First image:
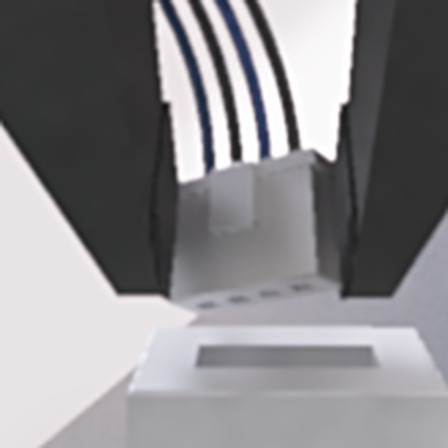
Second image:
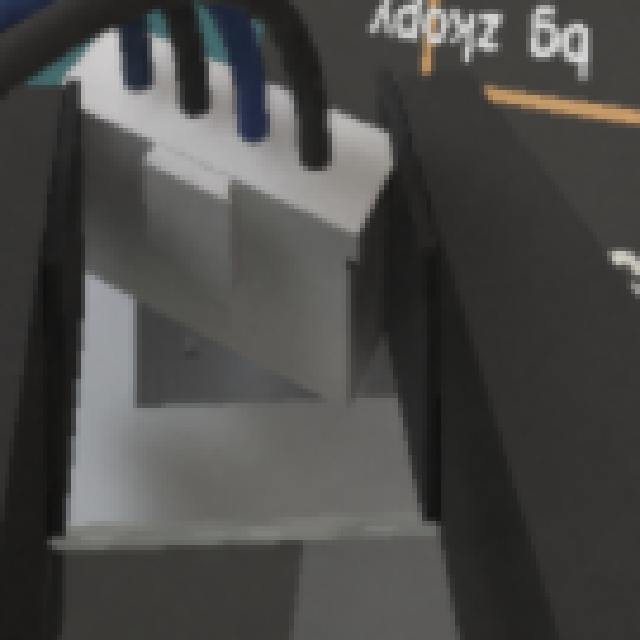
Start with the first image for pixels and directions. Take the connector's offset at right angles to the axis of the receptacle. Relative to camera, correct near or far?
Near

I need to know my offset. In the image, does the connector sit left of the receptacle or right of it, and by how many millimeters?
Left of it, 3.7 mm

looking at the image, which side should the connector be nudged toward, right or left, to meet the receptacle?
right

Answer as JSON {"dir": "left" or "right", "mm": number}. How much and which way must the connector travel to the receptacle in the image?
{"dir": "right", "mm": 3.7}

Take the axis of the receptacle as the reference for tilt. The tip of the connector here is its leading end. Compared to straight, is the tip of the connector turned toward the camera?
Yes

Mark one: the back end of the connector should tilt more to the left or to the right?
right

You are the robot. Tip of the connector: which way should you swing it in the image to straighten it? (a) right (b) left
b

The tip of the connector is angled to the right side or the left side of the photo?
It is angled to the right side.
